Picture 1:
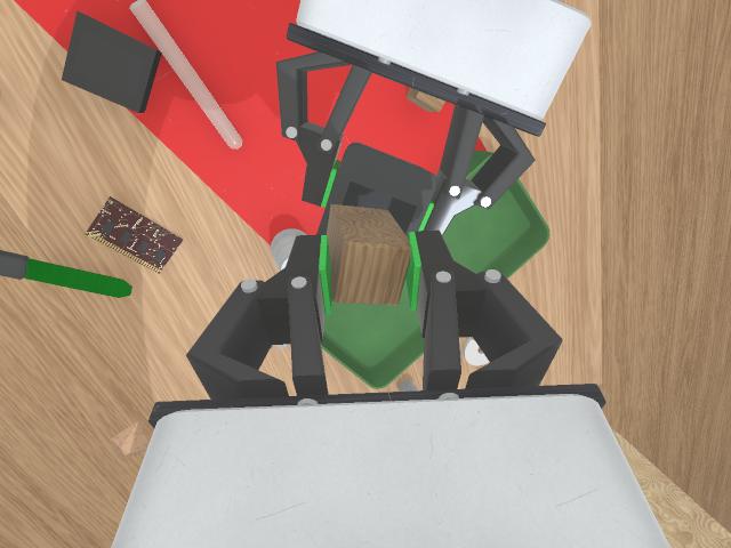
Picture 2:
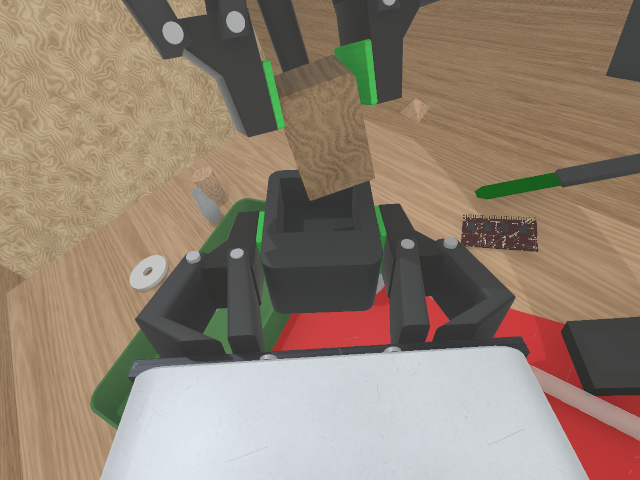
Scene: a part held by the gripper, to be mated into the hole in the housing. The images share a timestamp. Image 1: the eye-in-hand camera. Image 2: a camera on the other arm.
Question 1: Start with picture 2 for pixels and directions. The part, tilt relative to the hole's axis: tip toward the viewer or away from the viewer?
Toward
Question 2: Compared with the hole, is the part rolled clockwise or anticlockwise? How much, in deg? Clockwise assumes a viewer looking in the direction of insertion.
11° anticlockwise
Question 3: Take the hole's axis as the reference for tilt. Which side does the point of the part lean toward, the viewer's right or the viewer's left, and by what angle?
The viewer's right, 14°
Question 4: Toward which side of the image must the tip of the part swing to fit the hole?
Left
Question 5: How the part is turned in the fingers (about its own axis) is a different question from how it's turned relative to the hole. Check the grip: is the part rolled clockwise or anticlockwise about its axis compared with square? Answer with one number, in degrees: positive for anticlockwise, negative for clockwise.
-12
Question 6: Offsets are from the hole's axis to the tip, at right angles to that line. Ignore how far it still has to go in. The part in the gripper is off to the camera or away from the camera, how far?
Away from the camera, 2.9 mm.
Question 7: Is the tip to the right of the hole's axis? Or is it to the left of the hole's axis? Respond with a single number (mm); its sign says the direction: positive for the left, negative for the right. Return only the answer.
-7.1
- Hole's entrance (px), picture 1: [371, 227]
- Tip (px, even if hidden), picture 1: [354, 233]
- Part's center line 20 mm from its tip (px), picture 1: [363, 254]
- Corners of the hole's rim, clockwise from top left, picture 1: [350, 181], [417, 206], [390, 269], [326, 247]
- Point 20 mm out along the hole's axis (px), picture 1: [373, 238]
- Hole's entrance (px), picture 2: [317, 202]
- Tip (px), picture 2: [335, 174]
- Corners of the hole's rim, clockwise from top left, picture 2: [279, 178], [353, 175], [361, 229], [275, 233]
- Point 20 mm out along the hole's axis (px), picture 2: [315, 161]
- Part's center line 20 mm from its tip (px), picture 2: [321, 126]
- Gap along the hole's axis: 11.4 mm
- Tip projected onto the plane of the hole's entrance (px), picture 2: [334, 196]
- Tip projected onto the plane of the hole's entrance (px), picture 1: [354, 227]
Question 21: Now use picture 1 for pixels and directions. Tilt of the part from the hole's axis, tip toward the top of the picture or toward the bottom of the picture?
Up
